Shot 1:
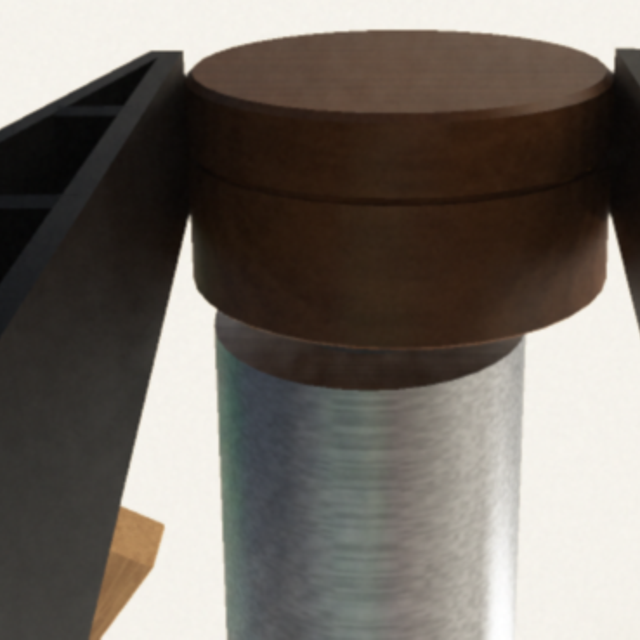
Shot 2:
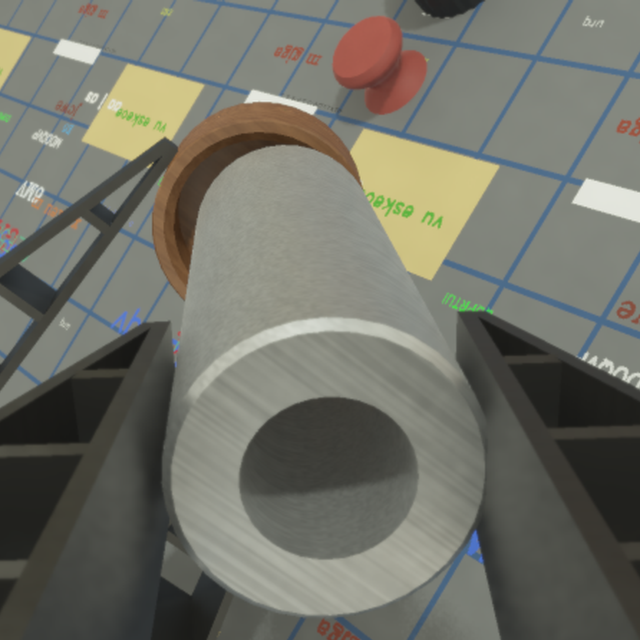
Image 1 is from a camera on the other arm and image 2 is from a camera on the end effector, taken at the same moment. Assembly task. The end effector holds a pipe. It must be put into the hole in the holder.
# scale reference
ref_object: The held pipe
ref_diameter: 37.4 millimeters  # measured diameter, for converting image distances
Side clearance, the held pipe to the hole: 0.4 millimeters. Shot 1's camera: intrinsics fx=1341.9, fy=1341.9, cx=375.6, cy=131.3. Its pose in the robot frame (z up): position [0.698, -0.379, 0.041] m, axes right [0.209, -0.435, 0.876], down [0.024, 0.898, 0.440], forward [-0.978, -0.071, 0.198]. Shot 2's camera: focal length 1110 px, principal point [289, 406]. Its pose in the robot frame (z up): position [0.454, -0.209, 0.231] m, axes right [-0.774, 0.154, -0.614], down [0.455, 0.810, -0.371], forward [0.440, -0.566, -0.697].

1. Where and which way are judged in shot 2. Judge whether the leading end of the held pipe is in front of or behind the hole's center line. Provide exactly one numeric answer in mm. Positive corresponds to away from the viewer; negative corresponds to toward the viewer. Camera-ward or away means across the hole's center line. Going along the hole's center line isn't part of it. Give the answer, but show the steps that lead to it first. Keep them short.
Shot 2: tip at [285, 235], hole at [260, 230]
Shot 1: tip at [370, 315], hole at [399, 268]
Let g be the gap along the axis, d the offset away from shot 2's camera, and s the offset to the right in shot 2
s ≈ 5.2 mm
In shot 2 it looks 0.6 mm out along the axis: 0.26 g + 0.96 d - 0.04 s = 0.6
In shot 1 it looks 5.6 mm out along the axis: 0.94 g + 0.28 d - 0.21 s = 5.6
Solving: g = 7.5 mm, d = -1.2 mm
Final answer: -1.2

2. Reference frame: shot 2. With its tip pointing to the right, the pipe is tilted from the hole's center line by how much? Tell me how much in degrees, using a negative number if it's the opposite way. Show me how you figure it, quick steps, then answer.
Tip at [285, 235]
50 mm back along its center line: [297, 304]
If it were straight, that would be at [285, 315]
The difference has a component of 11.6 px to the right
At about 5.92 px/mm, that's 11.6 / 5.92 = 2.0 mm
Its rear end leans asin(2.0 / 50) = 2° that way, so its tip points to the left
Final answer: -2

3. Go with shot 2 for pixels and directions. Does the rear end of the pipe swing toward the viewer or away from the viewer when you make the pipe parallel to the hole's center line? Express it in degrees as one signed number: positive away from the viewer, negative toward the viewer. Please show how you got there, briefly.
Tip at [285, 235]
50 mm back along its center line: [297, 304]
If it were straight, that would be at [285, 315]
The difference has a component of 11.3 px toward the viewer
At about 5.62 px/mm, that's 11.3 / 5.62 = 2.0 mm
Its rear end leans asin(2.0 / 50) = 2° that way, so its tip points away from the viewer
Final answer: 2

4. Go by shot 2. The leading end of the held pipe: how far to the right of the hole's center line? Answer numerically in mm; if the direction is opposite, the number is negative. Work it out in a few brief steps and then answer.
Tip at [285, 235], hole at [260, 230]
Gap along the axis ≈ 7.4 mm
Pushed straight in, it lands at [285, 226]
Its miss has a component of 24.0 px to the right
Scale that way ≈ 4.62 px/mm
Offset = 24.0 / 4.62 = 5.2 mm
Final answer: 5.2
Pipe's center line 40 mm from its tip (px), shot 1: [370, 598]
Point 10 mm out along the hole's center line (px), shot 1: [399, 348]
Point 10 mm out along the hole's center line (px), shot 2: [260, 243]
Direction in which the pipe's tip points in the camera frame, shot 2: [-0.05, -0.37, 0.93]
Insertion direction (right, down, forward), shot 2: [0.00, -0.41, 0.91]
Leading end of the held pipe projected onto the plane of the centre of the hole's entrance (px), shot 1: [370, 256]
